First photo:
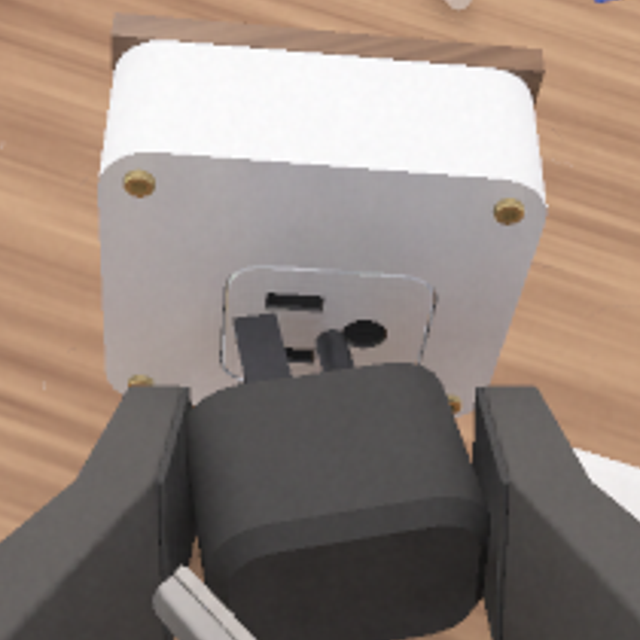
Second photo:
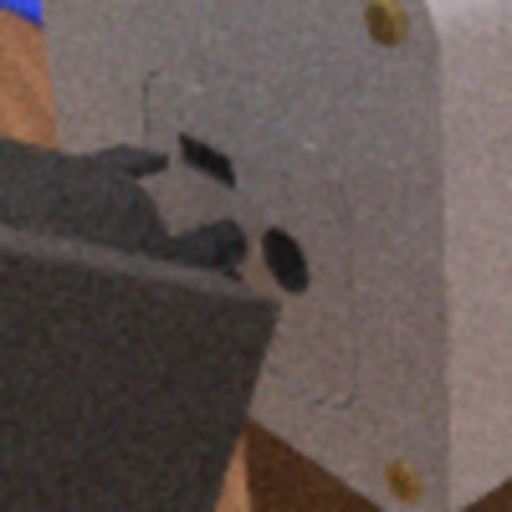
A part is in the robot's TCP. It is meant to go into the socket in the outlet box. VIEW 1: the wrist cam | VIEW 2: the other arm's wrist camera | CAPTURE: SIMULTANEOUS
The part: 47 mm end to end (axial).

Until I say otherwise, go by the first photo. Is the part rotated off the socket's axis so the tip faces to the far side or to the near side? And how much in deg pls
11° to the far side
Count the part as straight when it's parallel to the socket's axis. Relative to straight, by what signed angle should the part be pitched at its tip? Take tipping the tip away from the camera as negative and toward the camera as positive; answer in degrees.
+11°
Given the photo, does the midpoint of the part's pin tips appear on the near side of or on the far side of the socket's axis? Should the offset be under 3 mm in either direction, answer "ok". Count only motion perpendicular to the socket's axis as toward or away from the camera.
ok
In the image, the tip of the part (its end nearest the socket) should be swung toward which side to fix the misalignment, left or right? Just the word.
right
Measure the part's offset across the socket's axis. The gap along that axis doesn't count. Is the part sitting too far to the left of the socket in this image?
Yes
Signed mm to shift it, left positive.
-5.1 mm
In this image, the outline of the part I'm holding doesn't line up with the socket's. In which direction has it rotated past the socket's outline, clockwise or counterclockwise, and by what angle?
Counterclockwise, 6°.
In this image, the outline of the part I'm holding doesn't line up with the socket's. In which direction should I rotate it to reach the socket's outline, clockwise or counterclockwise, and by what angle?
Clockwise, 6°.
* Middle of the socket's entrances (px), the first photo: [325, 331]
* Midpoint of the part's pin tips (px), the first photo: [290, 345]
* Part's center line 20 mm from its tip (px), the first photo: [315, 441]
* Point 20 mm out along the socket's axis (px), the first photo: [324, 444]
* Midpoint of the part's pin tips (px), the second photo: [187, 228]
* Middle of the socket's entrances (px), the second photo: [245, 238]
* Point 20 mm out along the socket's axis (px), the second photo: [69, 322]
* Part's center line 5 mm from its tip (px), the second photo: [150, 242]
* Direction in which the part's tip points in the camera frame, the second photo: [0.65, -0.17, 0.74]
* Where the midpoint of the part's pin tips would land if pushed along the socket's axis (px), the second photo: [212, 217]
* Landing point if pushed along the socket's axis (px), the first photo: [291, 328]
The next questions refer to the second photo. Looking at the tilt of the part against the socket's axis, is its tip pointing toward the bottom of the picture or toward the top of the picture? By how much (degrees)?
3° down
